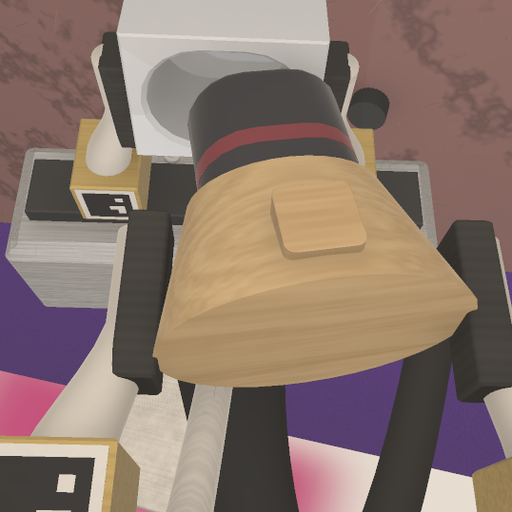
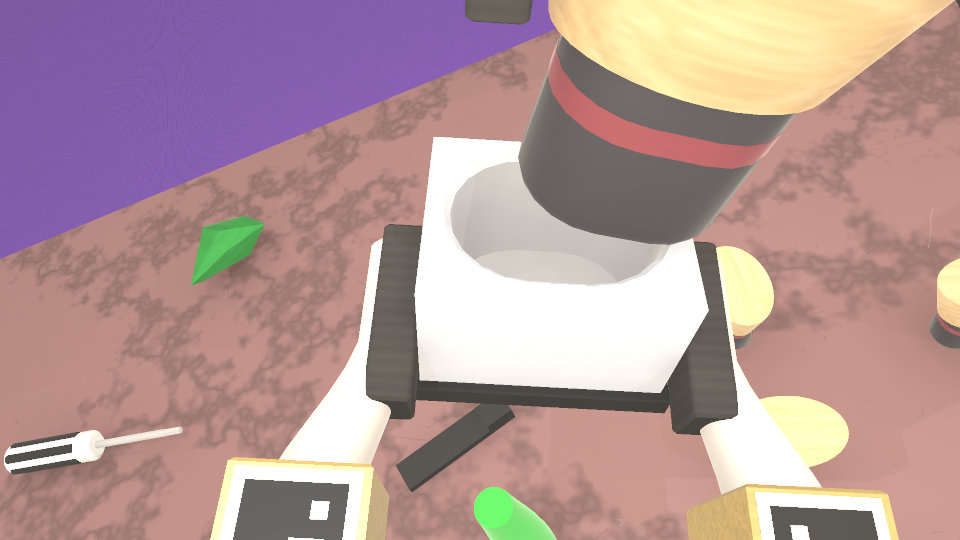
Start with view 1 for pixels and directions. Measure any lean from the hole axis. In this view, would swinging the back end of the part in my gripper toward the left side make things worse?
No
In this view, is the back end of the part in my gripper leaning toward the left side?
No
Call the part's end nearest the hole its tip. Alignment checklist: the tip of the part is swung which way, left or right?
left
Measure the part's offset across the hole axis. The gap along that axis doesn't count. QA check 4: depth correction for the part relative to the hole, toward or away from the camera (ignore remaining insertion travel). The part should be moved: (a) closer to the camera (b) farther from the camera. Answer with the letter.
b
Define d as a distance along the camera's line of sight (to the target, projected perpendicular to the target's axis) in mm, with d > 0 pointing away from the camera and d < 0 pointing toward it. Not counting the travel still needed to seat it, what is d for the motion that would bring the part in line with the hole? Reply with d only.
2.1
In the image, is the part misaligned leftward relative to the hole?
No
